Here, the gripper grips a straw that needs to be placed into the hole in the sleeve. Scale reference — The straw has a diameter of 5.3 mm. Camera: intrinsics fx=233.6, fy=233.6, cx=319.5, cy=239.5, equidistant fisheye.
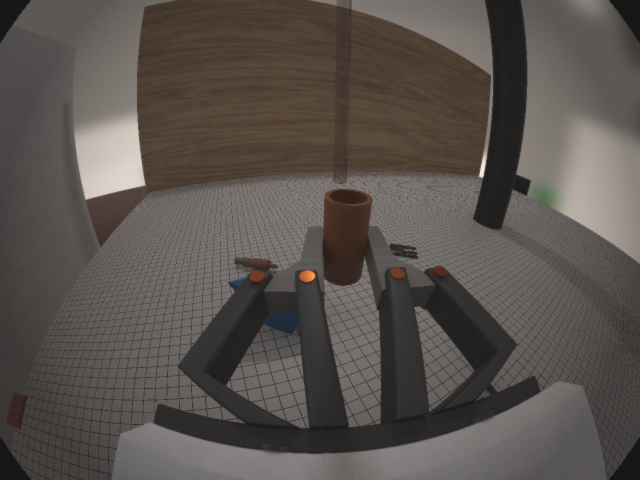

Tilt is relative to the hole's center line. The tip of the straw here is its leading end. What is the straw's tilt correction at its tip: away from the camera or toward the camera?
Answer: The tip needs 2.1° toward the camera.
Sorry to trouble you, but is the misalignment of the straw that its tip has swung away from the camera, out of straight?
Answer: Yes
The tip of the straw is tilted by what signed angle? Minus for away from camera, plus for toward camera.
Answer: -2.1°
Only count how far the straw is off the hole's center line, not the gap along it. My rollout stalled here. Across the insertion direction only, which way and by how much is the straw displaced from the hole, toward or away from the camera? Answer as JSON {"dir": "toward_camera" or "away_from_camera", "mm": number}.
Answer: {"dir": "away_from_camera", "mm": 8.2}
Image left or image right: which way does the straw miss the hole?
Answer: Image left
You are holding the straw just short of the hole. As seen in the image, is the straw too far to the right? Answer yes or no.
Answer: No
